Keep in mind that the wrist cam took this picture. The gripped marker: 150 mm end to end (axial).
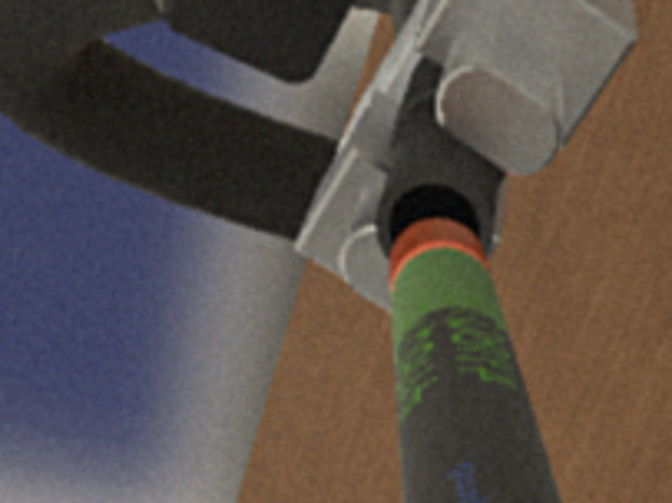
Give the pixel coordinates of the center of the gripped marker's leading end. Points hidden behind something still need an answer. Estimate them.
(437, 266)

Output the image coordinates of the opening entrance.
(434, 228)

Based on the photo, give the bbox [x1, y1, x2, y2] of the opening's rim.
[388, 183, 479, 271]

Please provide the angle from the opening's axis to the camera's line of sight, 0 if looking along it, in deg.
21

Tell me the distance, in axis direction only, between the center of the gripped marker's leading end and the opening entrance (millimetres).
27

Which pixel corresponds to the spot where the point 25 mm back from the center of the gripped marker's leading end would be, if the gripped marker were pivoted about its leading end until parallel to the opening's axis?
(422, 345)

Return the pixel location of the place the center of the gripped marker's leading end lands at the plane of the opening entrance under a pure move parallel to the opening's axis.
(451, 198)

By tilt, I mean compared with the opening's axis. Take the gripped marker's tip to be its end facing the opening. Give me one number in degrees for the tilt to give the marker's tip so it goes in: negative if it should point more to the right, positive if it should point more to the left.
-5°

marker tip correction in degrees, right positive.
5

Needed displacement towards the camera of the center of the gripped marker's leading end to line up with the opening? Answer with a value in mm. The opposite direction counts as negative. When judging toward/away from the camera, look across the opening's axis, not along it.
-5

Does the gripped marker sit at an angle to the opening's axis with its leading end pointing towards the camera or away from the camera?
away
